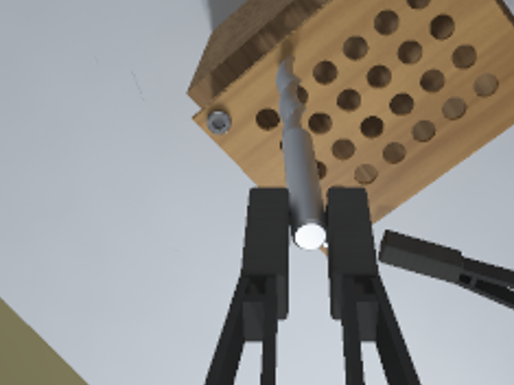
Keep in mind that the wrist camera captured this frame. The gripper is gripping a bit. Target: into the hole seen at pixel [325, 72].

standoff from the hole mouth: 1 mm
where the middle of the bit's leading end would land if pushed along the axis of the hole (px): (286, 63)

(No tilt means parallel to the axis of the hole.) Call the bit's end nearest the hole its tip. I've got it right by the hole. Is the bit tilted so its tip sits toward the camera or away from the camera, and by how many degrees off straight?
Tip toward the camera, 4.2°

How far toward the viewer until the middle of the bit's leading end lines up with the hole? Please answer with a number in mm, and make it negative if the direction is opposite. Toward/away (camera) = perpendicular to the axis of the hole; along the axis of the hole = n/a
-3

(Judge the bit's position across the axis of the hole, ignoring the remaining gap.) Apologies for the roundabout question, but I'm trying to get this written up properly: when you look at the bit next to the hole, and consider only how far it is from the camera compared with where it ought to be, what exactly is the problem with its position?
It's too close to the camera
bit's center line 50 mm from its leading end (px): (298, 153)

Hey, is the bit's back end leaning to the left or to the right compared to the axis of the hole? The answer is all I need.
right

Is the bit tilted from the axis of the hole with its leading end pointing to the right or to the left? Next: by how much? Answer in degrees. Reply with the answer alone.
left, 3.5°
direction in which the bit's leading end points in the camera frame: [-0.06, -0.54, 0.84]
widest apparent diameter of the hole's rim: 25 px
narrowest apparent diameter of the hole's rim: 24 px
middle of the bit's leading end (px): (286, 64)
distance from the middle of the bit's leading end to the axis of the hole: 11 mm
